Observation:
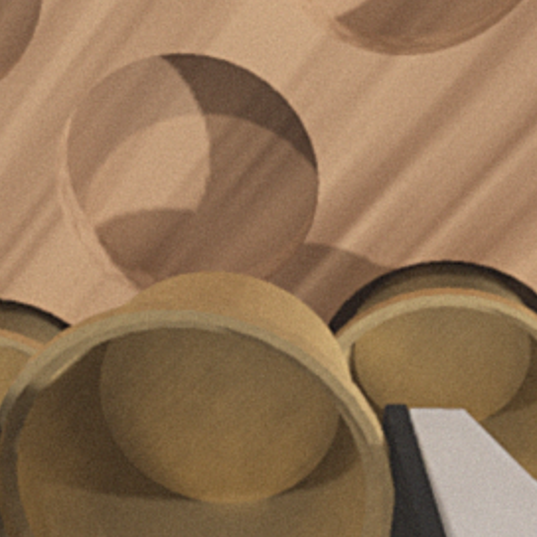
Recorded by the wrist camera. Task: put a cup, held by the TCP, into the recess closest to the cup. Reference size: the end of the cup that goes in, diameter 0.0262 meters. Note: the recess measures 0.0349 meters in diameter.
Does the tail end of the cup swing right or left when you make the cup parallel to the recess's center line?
Right
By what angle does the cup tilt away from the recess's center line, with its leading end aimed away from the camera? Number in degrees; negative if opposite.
1
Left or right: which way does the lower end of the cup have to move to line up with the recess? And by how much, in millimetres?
Left, 10 mm
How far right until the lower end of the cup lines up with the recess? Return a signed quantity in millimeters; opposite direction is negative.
-10
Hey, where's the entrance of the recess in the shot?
(185, 184)
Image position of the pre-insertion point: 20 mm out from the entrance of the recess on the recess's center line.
(165, 243)
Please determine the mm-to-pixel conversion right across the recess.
7.6
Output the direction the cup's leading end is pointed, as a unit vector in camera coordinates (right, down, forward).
[0.20, -0.45, 0.87]
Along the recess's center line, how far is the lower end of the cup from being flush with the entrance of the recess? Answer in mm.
55 mm
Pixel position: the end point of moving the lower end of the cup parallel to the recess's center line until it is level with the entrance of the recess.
(262, 194)
